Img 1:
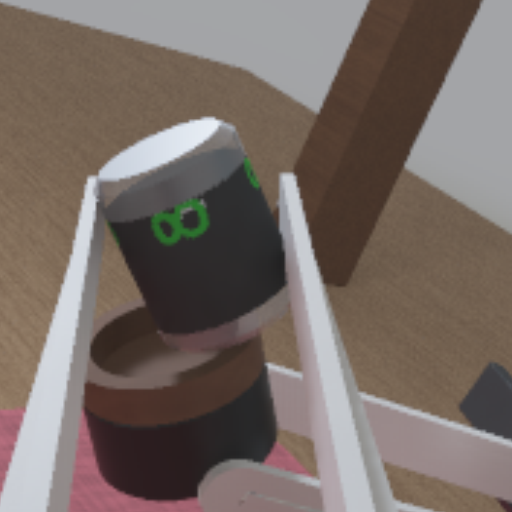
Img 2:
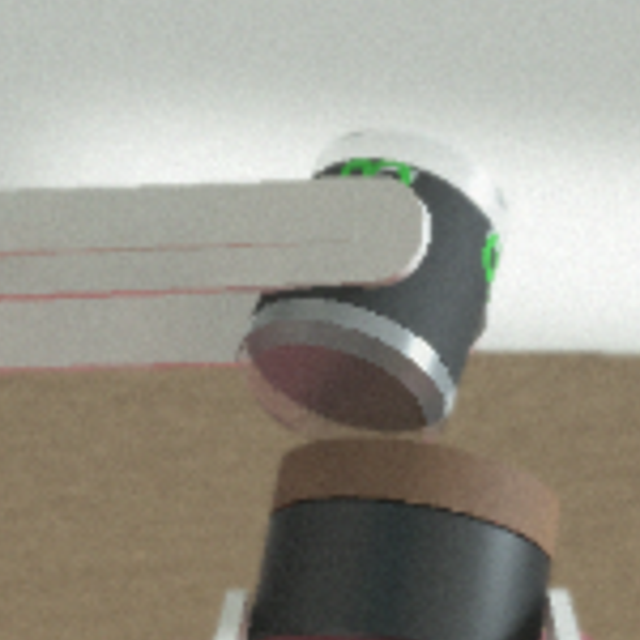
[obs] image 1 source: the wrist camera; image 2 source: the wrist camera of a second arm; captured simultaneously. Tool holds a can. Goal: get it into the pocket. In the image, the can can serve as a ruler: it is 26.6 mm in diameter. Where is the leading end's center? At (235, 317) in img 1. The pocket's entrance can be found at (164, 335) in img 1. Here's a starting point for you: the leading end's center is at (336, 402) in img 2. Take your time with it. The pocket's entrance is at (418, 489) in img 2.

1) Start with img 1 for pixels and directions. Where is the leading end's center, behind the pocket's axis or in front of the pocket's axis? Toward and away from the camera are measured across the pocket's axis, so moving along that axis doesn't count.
In front

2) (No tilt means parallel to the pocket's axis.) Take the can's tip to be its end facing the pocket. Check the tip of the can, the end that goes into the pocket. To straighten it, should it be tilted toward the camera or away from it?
Away from it

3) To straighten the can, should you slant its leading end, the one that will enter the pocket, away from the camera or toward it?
away

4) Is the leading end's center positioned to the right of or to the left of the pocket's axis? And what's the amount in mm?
13.4 mm right

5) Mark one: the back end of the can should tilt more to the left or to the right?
right
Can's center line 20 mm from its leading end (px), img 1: (190, 218)
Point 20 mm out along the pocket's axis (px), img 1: (142, 239)
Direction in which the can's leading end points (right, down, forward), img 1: [0.40, 0.88, 0.25]
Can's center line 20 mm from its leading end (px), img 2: (384, 273)
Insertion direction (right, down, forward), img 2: [-0.16, 0.95, -0.27]
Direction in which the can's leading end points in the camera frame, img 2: [-0.29, 0.85, -0.44]
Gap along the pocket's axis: 5.5 mm
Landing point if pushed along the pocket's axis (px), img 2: (328, 444)
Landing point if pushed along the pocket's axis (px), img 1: (240, 344)
